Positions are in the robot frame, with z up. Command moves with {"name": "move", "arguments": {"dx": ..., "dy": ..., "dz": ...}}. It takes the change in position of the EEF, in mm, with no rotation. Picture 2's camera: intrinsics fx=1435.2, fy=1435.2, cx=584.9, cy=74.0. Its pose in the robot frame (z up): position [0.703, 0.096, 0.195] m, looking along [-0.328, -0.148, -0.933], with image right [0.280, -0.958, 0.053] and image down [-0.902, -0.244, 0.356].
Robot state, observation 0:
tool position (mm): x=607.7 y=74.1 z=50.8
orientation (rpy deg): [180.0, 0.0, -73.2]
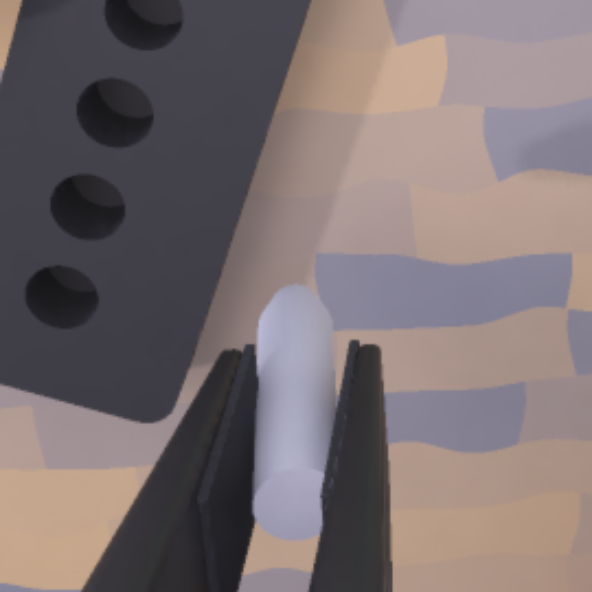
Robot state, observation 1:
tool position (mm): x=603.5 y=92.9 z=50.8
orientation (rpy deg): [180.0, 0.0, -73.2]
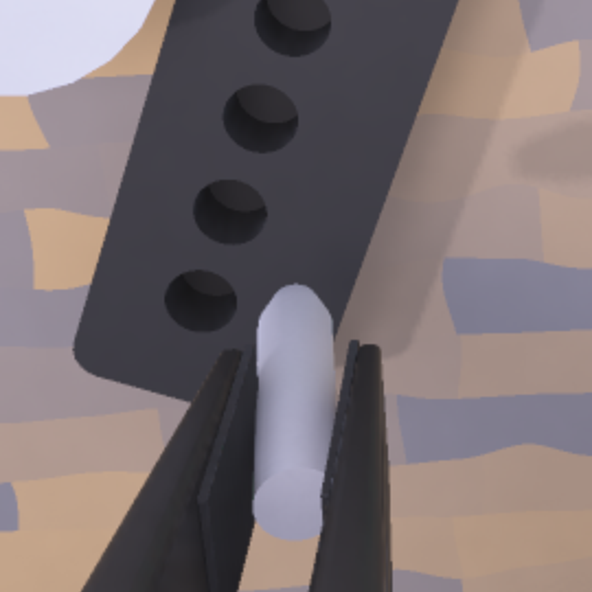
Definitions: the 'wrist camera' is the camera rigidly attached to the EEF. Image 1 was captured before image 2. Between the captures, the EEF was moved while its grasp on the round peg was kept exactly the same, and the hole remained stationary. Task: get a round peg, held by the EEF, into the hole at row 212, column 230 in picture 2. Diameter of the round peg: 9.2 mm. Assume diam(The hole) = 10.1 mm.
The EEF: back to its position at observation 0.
{"name": "move", "arguments": {"dx": 4.2, "dy": -18.8, "dz": 0.0}}
